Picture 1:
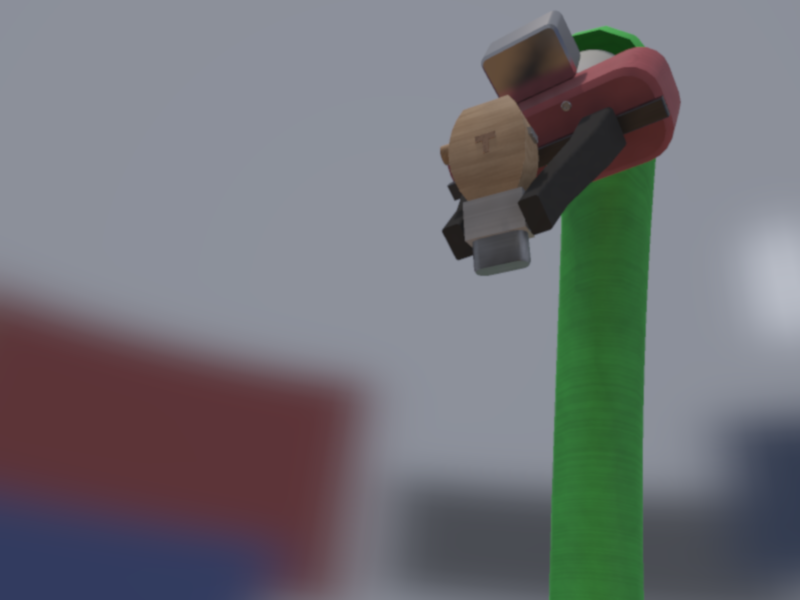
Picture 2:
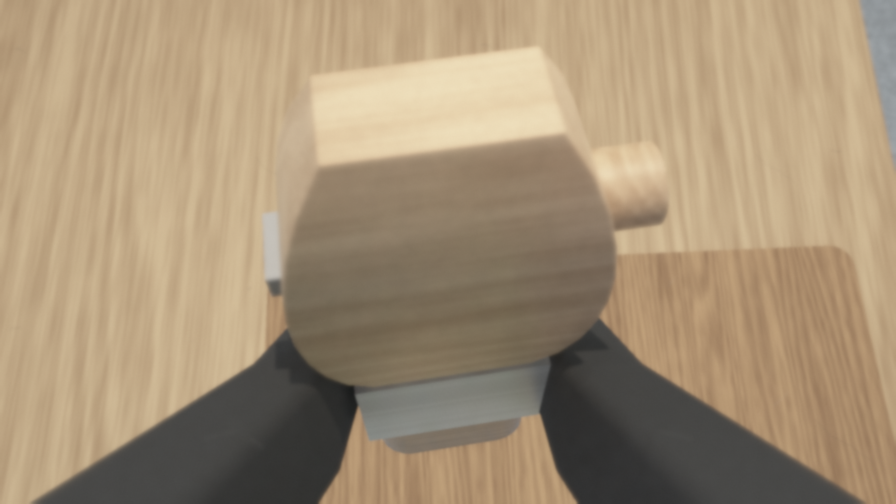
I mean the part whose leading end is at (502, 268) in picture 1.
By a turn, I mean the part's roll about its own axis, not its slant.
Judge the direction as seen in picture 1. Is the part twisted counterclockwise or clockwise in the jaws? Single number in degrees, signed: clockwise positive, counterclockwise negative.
8.9
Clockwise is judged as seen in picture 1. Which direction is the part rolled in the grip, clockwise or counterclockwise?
Clockwise
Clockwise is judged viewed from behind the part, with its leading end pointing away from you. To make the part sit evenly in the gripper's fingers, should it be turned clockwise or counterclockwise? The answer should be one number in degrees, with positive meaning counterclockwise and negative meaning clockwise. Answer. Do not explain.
-8.9
